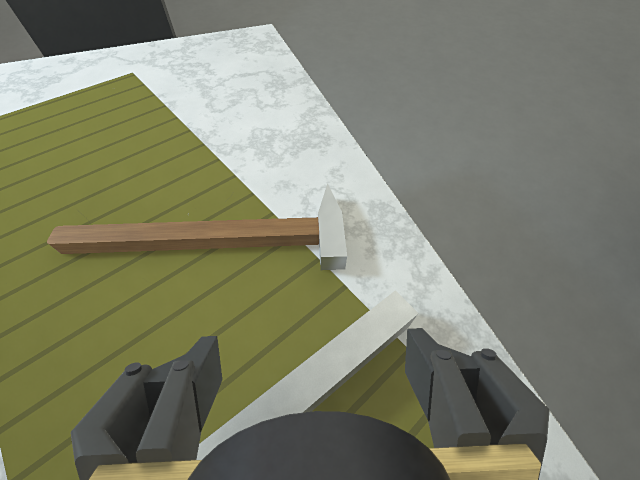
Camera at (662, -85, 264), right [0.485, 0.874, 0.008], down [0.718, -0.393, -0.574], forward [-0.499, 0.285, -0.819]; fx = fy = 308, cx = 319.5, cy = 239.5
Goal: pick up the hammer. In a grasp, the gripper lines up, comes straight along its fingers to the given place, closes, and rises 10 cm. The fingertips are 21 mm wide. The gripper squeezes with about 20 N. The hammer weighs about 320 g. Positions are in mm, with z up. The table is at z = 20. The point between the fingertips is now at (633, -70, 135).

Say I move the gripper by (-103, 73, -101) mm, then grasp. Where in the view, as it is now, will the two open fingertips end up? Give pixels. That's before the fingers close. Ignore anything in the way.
(290, 243) and (373, 240)

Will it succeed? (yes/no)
yes

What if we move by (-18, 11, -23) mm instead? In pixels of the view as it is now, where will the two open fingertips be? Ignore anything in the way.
(241, 326) and (390, 321)

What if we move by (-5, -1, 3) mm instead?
(211, 346) and (398, 338)

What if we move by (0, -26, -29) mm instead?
(180, 403) and (346, 396)

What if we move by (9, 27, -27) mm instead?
(294, 361) and (448, 354)

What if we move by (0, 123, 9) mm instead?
(458, 227) and (607, 222)

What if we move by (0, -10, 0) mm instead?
(196, 371) and (386, 363)

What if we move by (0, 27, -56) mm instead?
(291, 359) and (420, 354)

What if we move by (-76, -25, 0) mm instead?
(122, 245) and (273, 241)
